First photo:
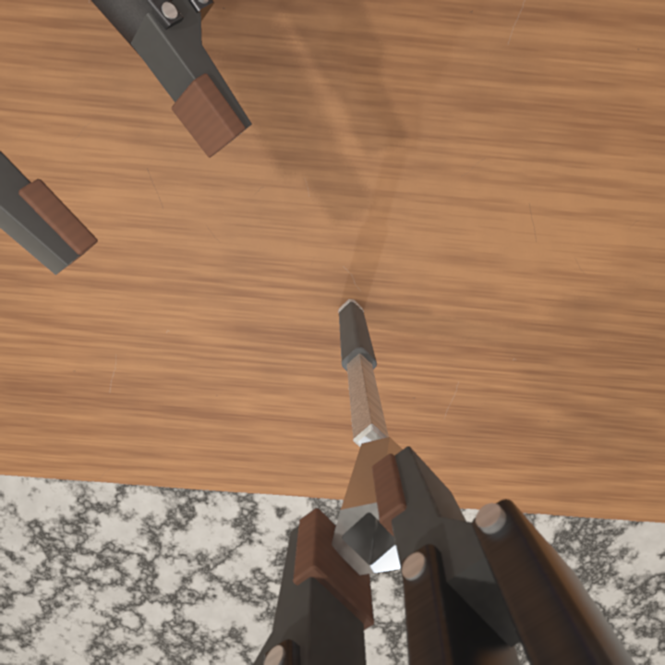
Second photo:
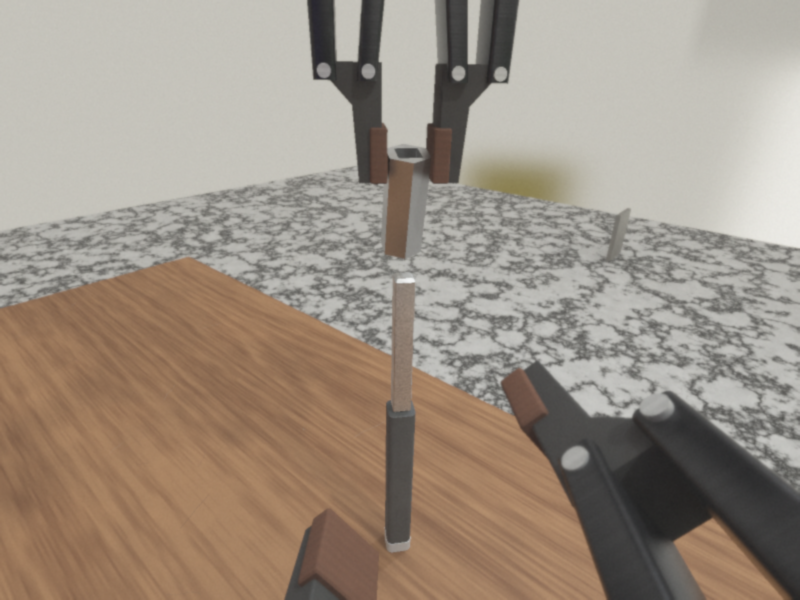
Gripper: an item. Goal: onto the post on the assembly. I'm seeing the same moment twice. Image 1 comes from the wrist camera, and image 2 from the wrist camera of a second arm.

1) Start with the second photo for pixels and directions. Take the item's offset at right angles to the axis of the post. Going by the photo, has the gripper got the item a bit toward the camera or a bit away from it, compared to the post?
A bit away from the camera, 1.6 mm.
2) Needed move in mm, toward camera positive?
1.6 mm
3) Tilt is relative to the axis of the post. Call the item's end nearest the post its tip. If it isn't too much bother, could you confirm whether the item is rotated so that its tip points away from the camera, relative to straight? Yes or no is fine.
Yes
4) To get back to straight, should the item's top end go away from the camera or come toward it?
Away
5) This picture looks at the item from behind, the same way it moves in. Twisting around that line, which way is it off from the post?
Counterclockwise.
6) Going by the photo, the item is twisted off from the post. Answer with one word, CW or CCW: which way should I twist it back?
CW
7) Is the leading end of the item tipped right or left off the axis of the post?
left
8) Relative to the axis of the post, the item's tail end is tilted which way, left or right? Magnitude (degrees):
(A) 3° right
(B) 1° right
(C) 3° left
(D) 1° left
A
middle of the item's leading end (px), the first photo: (382, 463)
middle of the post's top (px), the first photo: (371, 442)
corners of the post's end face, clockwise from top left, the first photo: (355, 442), (372, 427), (387, 442), (371, 456)
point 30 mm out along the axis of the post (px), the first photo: (380, 494)
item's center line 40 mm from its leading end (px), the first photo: (371, 529)
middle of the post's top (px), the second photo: (404, 275)
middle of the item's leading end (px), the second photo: (400, 247)
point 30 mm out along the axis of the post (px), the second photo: (405, 212)
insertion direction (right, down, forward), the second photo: [-0.02, 0.90, 0.44]
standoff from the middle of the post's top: 13.2 mm
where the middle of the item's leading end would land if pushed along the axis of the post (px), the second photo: (400, 274)
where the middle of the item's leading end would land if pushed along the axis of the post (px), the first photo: (378, 442)
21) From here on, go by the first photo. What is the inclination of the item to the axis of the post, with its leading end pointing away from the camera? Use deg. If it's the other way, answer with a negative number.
11
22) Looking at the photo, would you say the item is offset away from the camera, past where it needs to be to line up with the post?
Yes
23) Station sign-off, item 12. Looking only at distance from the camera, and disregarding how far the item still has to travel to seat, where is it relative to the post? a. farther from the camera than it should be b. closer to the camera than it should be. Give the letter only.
a
